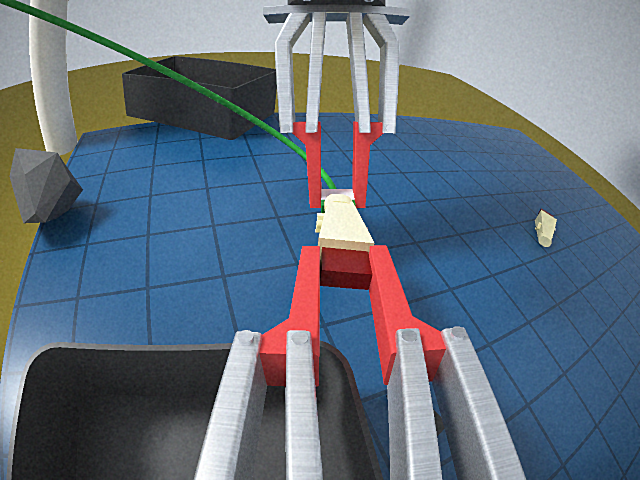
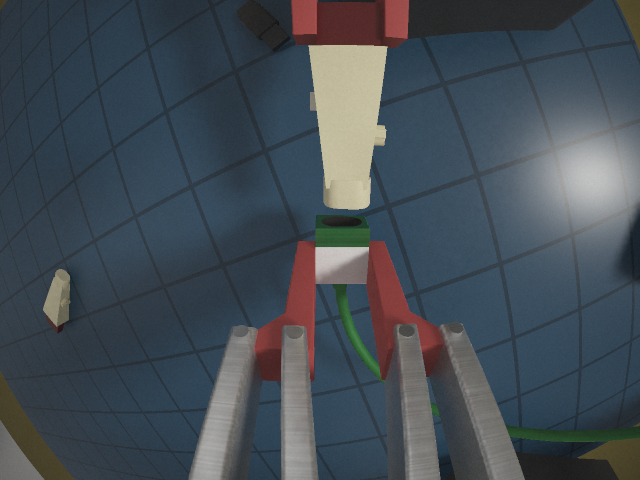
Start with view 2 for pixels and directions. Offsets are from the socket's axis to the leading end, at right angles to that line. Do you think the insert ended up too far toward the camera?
Yes

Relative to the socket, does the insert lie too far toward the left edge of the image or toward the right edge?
It lies too far toward the right edge.
